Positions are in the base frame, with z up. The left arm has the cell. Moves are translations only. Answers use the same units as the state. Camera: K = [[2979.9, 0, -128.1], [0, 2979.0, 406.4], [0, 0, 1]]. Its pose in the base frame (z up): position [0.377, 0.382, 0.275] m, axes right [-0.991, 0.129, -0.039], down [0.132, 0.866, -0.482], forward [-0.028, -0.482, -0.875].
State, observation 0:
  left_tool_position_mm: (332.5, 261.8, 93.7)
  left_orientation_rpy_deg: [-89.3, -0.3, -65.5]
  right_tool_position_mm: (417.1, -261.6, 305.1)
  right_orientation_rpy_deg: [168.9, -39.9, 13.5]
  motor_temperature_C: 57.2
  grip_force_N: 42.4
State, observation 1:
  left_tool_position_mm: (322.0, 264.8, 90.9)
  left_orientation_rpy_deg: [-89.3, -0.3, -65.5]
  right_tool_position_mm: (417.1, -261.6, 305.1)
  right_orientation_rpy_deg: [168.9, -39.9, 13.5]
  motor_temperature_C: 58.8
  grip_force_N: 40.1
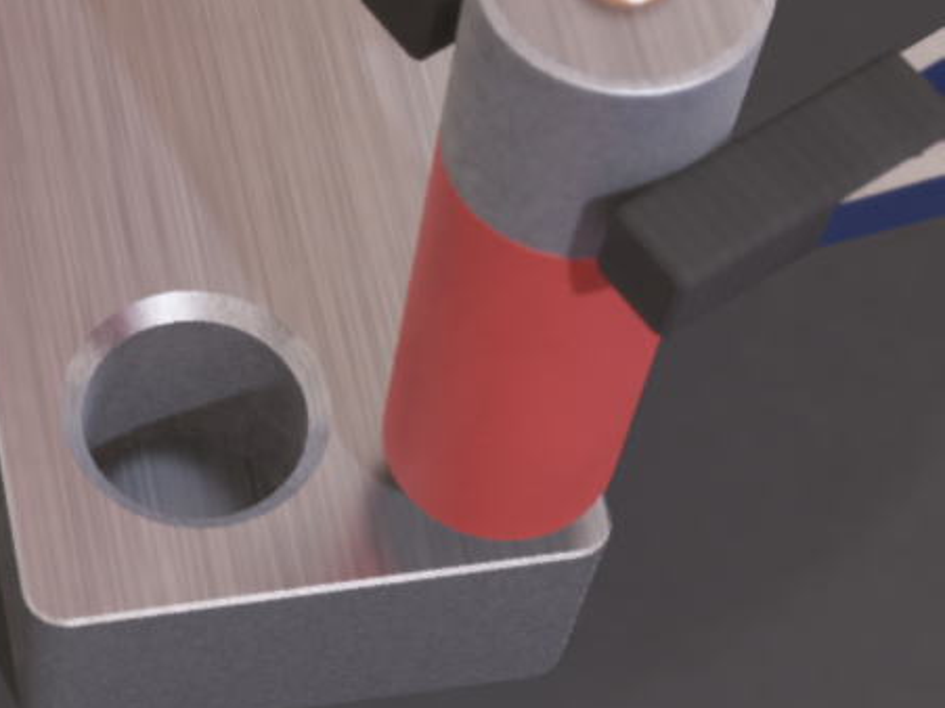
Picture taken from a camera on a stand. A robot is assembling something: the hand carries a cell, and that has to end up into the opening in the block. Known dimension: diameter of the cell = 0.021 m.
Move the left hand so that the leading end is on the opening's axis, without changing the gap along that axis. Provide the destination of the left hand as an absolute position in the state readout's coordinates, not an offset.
(347.2, 253.4, 90.9)
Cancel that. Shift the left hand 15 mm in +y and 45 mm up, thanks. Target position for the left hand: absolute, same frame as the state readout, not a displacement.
(322.0, 279.8, 135.9)
